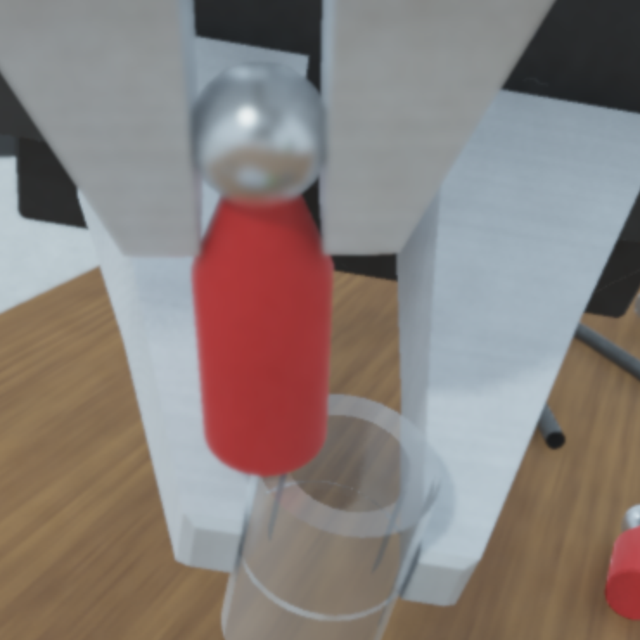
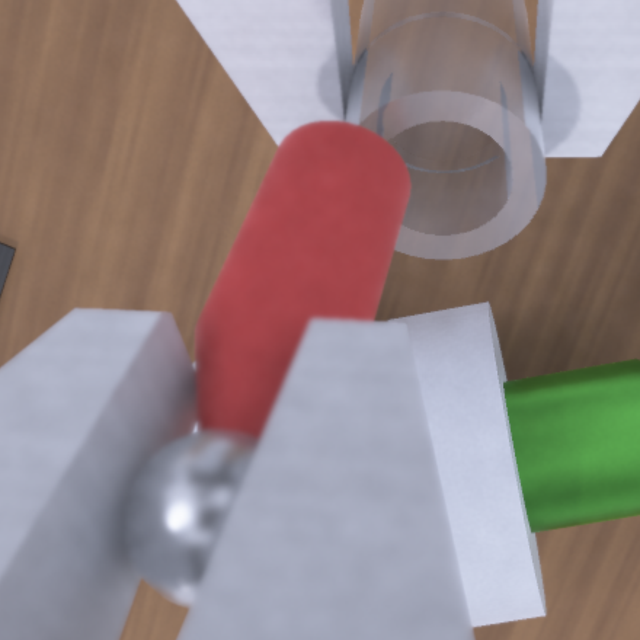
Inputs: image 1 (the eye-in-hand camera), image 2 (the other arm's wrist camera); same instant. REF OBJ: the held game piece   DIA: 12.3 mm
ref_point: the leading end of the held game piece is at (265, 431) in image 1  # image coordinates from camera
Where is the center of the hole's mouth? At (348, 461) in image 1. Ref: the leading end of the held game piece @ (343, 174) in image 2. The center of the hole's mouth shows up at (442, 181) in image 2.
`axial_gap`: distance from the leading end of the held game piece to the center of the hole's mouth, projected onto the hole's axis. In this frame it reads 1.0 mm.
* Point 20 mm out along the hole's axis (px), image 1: (393, 313)
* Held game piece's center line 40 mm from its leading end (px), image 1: (258, 81)
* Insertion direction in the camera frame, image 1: [-0.14, 0.69, 0.71]
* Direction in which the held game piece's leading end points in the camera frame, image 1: [0.02, 0.67, 0.74]
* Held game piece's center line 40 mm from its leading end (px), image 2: (189, 586)
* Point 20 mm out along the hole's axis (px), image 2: (440, 339)
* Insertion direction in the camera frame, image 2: [0.00, -0.66, 0.75]
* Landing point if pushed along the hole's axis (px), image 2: (344, 168)
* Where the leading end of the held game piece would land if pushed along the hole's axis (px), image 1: (263, 437)

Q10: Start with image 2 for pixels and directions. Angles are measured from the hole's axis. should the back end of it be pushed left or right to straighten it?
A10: right

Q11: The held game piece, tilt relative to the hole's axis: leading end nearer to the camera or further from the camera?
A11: Nearer

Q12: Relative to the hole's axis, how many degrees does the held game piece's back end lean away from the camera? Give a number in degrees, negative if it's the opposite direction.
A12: 3

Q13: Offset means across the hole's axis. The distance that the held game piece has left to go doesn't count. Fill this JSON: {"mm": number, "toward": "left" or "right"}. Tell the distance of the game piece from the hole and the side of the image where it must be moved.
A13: {"mm": 9, "toward": "right"}

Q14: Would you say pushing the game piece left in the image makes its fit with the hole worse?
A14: Yes

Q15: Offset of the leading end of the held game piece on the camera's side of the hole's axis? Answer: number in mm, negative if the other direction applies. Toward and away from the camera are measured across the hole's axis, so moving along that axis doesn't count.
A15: 1
